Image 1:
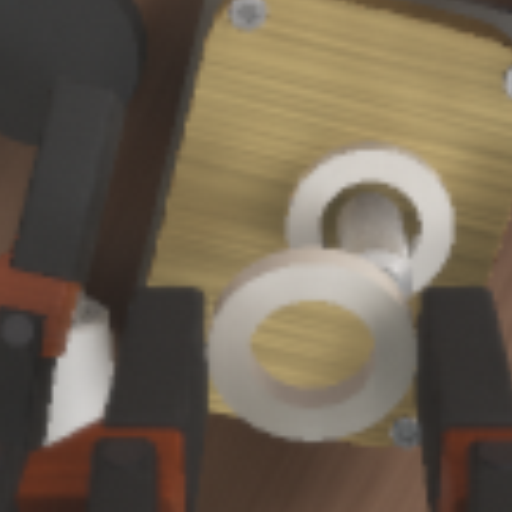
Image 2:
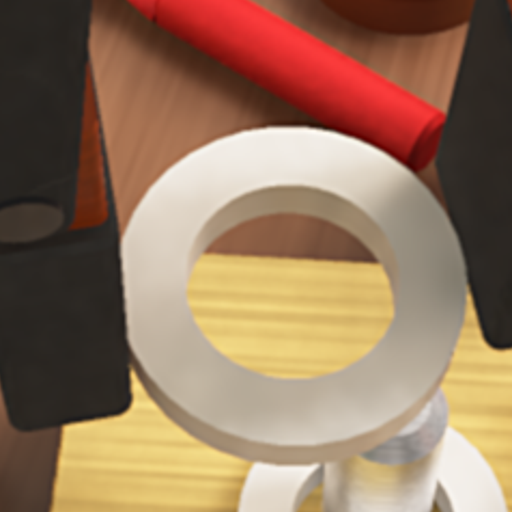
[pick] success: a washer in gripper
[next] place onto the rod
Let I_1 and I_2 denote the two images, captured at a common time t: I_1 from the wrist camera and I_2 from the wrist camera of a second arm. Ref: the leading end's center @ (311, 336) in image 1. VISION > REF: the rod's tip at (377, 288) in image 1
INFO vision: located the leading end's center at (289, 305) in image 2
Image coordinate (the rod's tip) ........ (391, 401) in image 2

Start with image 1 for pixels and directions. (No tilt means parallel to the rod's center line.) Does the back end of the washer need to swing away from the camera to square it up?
No
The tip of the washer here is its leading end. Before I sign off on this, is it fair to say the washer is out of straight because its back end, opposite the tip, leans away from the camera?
Yes
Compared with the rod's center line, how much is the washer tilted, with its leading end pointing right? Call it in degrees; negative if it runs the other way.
0
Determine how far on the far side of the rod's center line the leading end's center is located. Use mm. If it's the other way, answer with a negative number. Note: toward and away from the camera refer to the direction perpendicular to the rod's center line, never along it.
-1.3
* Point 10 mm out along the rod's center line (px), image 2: (399, 344)
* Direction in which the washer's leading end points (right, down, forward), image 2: [-0.06, 0.51, 0.86]
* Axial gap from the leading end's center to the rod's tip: 18.1 mm
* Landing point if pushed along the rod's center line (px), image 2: (284, 412)
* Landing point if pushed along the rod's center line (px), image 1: (311, 284)
